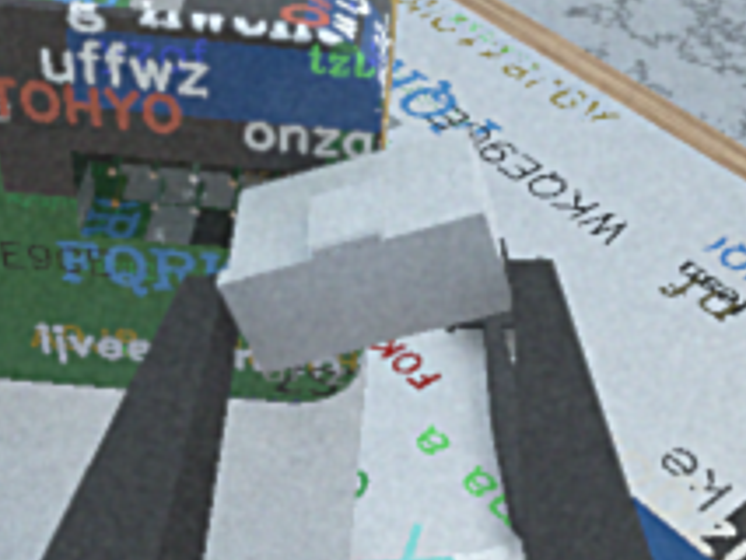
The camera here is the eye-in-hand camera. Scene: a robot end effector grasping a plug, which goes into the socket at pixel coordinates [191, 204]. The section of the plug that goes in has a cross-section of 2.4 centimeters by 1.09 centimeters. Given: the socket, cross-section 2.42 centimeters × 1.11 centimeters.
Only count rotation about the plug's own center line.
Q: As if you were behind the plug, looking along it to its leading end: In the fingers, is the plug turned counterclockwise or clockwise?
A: counterclockwise
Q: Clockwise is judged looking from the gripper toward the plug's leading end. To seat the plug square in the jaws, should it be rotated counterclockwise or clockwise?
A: clockwise
